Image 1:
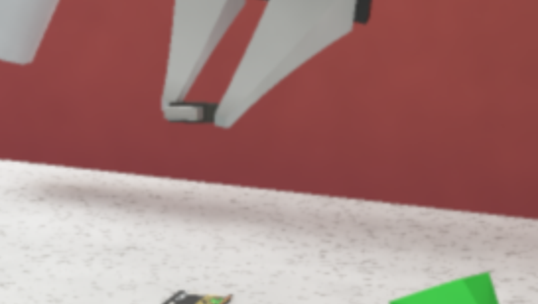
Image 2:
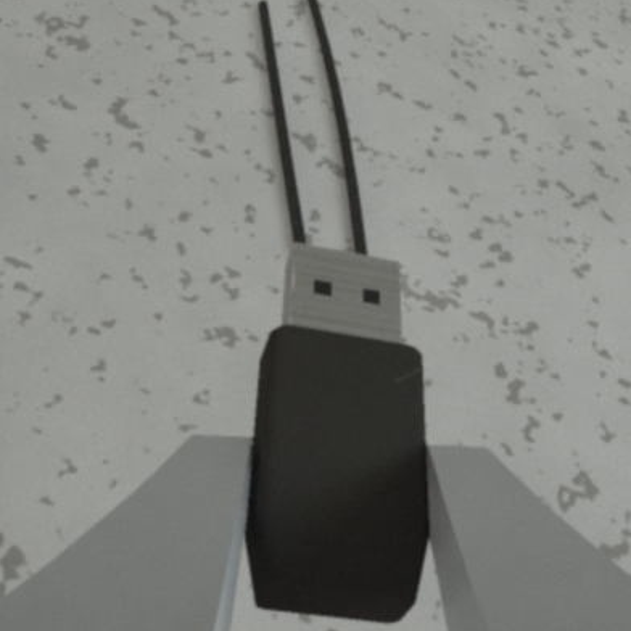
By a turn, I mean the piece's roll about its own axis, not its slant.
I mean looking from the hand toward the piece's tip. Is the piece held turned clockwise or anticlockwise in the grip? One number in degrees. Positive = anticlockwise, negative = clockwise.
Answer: -12

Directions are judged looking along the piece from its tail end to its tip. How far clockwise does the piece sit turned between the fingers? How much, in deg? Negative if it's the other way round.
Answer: 12
